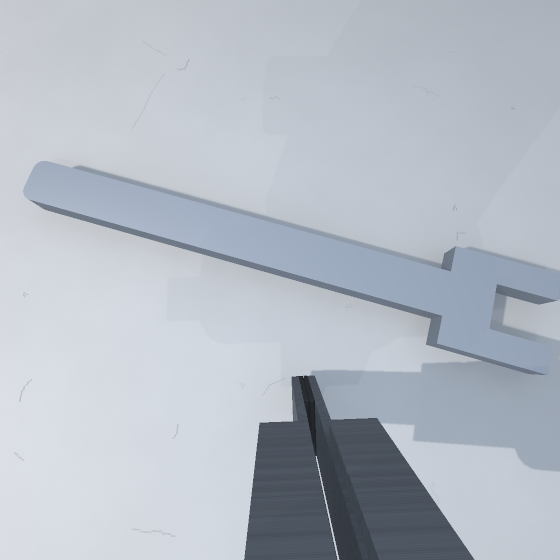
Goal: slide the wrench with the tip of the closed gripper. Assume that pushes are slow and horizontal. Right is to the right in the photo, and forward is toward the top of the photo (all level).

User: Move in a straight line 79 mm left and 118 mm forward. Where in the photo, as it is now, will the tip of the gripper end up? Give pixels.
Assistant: [145, 155]

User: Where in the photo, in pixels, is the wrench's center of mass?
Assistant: [303, 257]

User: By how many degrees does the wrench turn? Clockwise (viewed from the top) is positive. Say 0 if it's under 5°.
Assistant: 17
